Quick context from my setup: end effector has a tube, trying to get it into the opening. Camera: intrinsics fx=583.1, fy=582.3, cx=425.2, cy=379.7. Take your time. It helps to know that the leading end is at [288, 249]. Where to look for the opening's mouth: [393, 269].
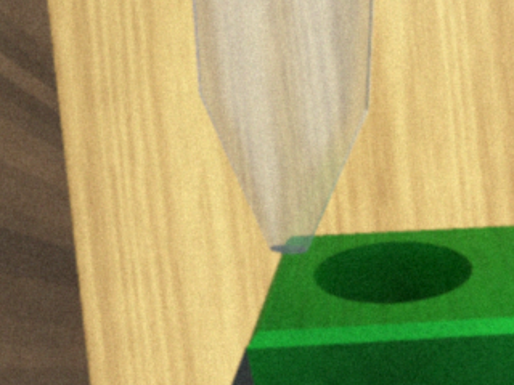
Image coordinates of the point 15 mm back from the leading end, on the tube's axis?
[287, 137]

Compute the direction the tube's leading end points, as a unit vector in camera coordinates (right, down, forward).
[-0.09, 0.90, 0.43]

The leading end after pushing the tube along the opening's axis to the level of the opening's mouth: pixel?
[294, 288]

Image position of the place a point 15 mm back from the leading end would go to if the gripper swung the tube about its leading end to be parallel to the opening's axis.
[270, 138]

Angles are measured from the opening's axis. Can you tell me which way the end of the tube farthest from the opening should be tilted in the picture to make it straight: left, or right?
Left

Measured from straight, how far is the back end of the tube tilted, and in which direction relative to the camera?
6.7°, away from the camera

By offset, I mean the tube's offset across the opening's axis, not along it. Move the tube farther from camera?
Yes

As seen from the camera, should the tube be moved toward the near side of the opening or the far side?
far

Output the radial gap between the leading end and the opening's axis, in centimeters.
1.59
